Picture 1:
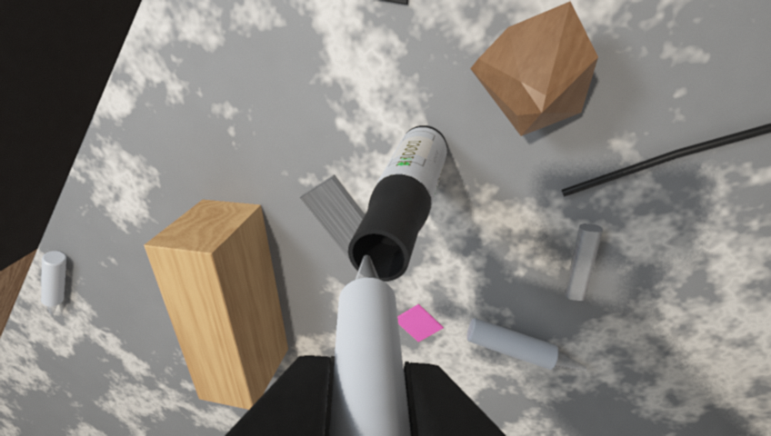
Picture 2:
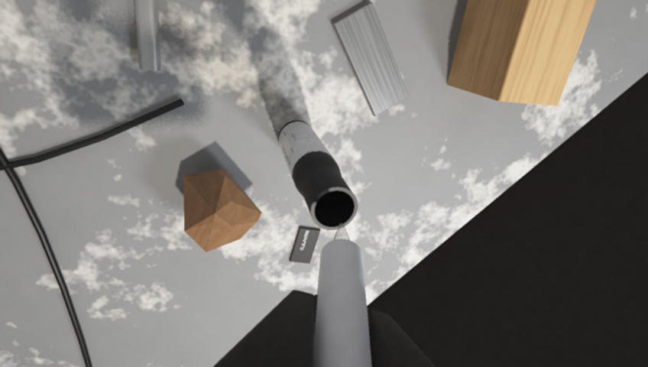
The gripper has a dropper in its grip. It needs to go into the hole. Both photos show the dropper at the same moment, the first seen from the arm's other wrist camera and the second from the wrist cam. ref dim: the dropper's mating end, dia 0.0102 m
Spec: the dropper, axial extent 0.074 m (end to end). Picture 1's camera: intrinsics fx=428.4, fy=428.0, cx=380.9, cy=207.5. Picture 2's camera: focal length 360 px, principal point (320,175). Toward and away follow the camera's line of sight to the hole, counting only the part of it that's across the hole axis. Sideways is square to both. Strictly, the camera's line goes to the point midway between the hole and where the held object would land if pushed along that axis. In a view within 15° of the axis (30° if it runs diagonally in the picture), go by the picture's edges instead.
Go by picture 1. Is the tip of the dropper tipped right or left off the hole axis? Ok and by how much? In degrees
14° left

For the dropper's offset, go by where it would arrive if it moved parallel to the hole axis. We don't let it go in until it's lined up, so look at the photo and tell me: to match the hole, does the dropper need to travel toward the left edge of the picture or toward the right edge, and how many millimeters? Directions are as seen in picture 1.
Toward the right edge, 3.1 mm

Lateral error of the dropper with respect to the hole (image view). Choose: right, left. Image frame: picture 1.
Left

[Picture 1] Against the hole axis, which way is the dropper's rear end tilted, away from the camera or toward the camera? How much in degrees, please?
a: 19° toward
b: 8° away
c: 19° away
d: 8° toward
d

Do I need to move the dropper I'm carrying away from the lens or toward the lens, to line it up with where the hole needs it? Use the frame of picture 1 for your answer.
I need to move it away from the lens.

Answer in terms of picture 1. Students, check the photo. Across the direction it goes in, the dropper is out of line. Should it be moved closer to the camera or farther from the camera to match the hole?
Farther

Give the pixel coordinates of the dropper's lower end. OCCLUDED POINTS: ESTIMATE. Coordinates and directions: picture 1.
(366,257)

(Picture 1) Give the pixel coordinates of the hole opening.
(378,256)

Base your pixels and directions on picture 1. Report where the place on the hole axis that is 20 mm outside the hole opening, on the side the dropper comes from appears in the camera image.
(361,295)

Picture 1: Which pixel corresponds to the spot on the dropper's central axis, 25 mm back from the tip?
(367,310)

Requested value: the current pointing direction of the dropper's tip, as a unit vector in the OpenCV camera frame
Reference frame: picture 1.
[-0.04, -0.45, 0.89]

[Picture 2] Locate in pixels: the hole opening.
(334,209)

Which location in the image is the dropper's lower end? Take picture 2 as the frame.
(341,225)

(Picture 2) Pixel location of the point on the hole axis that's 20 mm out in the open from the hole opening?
(348,234)

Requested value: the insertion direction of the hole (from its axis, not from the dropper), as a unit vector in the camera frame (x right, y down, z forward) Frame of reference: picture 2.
[-0.22, -0.39, 0.89]

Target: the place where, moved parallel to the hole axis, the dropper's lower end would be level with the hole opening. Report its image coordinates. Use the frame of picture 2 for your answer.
(337,217)

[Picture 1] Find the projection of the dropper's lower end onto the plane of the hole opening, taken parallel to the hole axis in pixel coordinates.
(372,245)

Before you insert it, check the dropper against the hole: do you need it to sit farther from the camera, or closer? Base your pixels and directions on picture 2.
Closer

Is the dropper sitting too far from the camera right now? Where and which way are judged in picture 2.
Yes
